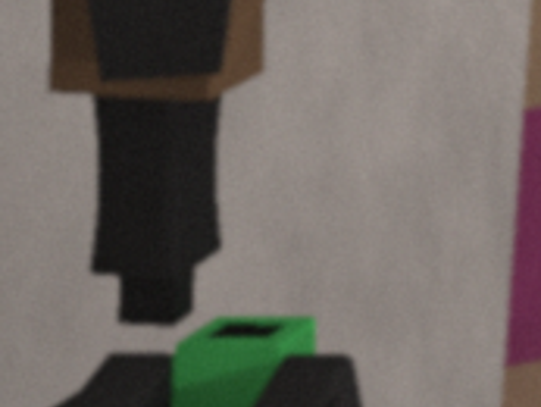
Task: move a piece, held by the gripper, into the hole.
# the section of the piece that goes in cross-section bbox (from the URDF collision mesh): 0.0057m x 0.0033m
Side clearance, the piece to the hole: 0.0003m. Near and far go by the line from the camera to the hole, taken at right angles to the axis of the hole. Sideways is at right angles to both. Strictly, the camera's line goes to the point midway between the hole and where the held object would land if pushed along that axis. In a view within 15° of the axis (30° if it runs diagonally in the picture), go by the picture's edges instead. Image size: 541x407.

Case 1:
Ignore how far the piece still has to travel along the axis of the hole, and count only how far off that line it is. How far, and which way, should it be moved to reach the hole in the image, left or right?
8.1 mm right
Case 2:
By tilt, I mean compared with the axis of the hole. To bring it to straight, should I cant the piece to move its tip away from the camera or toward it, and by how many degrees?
Tip toward the camera, 6°
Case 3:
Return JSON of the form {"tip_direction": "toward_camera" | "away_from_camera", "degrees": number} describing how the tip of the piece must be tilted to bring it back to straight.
{"tip_direction": "toward_camera", "degrees": 6}
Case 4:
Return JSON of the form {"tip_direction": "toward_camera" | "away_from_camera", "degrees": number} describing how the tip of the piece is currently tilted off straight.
{"tip_direction": "away_from_camera", "degrees": 6}
